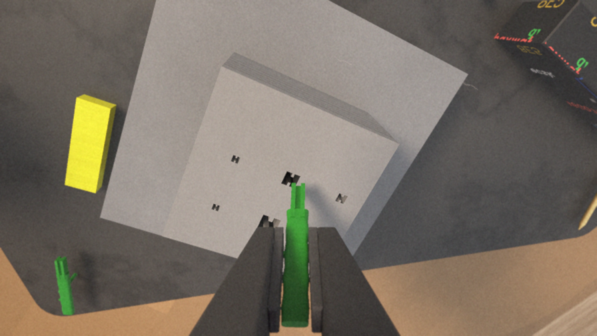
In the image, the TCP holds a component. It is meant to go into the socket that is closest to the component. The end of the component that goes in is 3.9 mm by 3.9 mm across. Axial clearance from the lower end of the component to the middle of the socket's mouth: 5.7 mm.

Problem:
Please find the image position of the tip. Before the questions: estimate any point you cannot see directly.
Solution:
[298, 187]

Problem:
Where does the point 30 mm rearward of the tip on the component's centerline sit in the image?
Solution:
[296, 281]

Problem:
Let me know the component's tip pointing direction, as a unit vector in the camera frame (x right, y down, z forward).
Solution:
[0.02, -0.66, 0.75]

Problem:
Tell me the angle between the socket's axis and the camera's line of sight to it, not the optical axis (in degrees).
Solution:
27°

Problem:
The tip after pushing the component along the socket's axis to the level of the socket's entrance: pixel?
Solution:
[296, 178]

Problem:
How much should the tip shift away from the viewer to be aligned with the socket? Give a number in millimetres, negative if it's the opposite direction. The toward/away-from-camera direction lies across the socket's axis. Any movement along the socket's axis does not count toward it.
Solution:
0.1

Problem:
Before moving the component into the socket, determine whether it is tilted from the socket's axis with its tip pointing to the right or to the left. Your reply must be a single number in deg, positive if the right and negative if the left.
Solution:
7

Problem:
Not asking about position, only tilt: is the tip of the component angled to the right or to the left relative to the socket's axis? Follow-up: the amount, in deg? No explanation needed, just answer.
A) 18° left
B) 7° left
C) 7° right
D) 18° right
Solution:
C

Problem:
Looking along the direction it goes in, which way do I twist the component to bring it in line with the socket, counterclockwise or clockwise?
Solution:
Twist it 25° clockwise.

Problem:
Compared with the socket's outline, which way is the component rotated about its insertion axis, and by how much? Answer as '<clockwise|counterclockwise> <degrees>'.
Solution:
counterclockwise 25

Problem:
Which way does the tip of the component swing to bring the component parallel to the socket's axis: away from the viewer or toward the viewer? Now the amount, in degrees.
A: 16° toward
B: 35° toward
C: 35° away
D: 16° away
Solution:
D

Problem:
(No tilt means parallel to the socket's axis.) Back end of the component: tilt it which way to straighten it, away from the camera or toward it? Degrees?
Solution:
Toward the camera, 16°

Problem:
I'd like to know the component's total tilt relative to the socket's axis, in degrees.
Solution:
17°
